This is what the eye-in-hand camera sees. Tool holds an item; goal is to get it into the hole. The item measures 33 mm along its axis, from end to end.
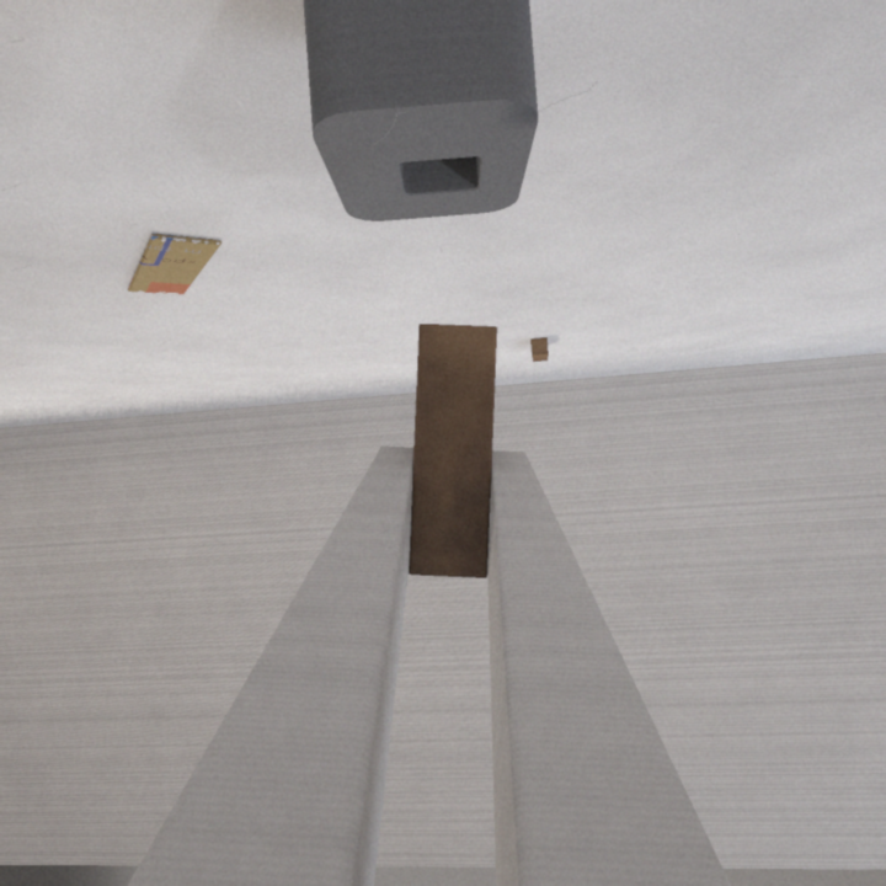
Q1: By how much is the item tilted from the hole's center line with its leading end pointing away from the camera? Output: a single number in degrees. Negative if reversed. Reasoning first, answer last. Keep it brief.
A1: If it were straight, the item would be seen about 80° from end-on
It's seen about 80° from end-on
Its rear end leans 80 - 80 = 0°
=> 0
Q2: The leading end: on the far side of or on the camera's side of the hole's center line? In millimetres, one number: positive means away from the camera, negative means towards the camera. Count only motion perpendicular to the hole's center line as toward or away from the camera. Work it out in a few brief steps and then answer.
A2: Leading end at (457, 331), hole at (440, 177)
Gap along the axis ≈ 21.5 mm
Pushed straight in, it lands at (446, 178)
Its miss has a component of 1.3 px away from the camera
Scale that way ≈ 3.0 px/mm
Offset = 1.3 / 3.0 = 0.4 mm
=> +0.4
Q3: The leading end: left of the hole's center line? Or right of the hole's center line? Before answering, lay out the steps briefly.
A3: Leading end at (457, 331), hole at (440, 177)
Gap along the axis ≈ 21.5 mm
Pushed straight in, it lands at (446, 178)
Its miss has a component of 5.7 px right
Scale that way ≈ 7.18 px/mm
Offset = 5.7 / 7.18 = 0.8 mm
=> Right
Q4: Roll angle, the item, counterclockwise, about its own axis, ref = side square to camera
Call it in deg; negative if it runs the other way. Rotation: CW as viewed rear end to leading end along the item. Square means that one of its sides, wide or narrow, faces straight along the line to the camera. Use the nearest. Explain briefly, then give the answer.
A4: Across its leading end, its midline runs from (420, 329) to (495, 332)
Square to the camera, that would run from (420, 329) to (495, 332)
So it's rolled about 0°
=> 0
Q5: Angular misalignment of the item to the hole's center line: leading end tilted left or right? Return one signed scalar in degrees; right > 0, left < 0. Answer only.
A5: +7
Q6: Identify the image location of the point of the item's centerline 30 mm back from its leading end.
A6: (449, 546)
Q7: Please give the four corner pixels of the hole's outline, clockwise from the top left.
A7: (398, 163), (481, 156), (478, 189), (405, 195)
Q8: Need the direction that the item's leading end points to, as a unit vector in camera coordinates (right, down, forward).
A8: [0.04, -1.00, 0.00]
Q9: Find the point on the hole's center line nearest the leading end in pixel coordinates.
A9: (452, 331)
